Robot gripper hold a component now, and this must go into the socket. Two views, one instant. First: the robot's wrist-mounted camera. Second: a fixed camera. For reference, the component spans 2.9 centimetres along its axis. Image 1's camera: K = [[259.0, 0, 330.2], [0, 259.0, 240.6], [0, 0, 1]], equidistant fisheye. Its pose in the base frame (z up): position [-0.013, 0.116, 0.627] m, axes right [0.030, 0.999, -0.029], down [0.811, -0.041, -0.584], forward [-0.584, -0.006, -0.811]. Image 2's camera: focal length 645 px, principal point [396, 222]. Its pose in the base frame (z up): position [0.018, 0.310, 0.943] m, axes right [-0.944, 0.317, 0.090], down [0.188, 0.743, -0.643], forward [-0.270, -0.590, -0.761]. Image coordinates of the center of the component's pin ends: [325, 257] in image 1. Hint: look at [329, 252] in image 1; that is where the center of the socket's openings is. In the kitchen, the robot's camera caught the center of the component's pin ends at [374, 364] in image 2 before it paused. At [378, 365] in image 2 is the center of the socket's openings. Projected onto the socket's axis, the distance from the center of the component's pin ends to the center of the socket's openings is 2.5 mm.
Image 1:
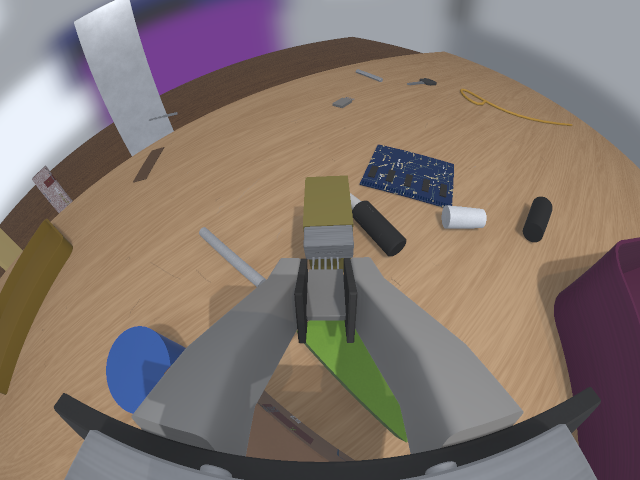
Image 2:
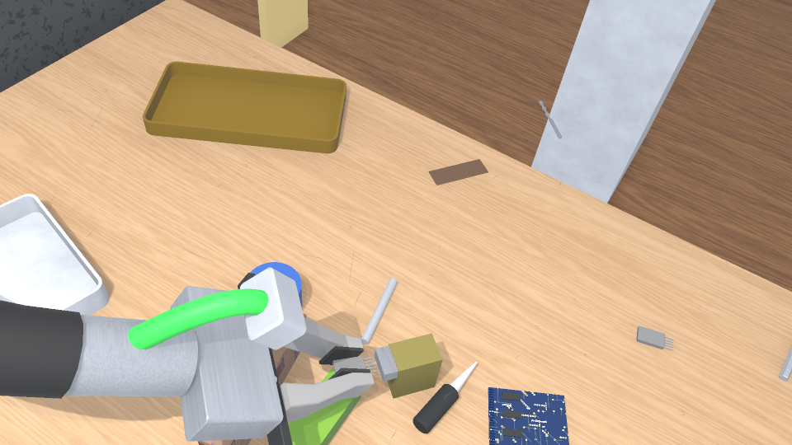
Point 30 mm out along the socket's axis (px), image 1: [331, 319]
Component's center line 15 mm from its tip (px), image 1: [325, 286]
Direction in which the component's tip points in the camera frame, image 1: [-0.02, -0.69, 0.73]
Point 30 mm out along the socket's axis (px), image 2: [337, 376]
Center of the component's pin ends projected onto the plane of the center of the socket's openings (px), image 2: [378, 363]
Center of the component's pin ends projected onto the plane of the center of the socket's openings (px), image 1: [325, 252]
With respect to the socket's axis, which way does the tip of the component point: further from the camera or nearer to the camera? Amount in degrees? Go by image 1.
11° further
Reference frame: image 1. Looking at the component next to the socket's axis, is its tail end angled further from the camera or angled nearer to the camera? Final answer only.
Nearer
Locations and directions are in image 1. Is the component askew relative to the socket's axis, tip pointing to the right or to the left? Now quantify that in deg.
1° right
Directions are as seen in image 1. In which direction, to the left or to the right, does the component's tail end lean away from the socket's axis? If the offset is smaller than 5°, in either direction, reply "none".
none
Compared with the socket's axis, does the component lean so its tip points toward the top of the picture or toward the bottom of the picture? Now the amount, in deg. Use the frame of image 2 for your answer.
5° down
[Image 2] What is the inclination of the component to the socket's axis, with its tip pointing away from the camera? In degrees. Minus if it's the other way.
10
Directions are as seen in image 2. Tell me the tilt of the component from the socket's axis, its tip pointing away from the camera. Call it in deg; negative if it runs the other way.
10
